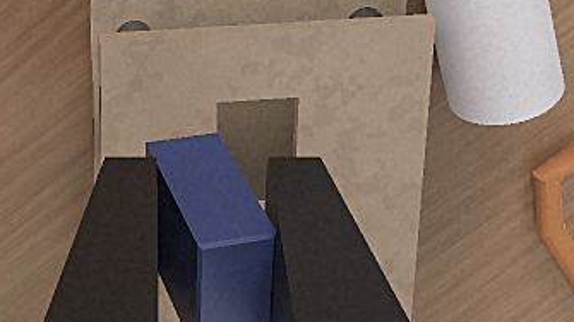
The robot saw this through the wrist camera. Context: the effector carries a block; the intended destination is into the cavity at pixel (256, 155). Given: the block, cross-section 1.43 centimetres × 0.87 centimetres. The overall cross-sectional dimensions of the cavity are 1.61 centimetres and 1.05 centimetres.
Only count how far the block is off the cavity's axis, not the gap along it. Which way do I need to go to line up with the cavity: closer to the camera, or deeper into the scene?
Deeper into the scene.
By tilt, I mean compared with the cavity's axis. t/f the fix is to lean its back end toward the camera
true
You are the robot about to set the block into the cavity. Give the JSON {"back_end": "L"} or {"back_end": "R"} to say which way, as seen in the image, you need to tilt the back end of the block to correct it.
{"back_end": "L"}
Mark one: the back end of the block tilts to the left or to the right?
right
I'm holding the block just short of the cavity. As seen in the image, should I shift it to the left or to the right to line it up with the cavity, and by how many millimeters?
To the right, 10 mm
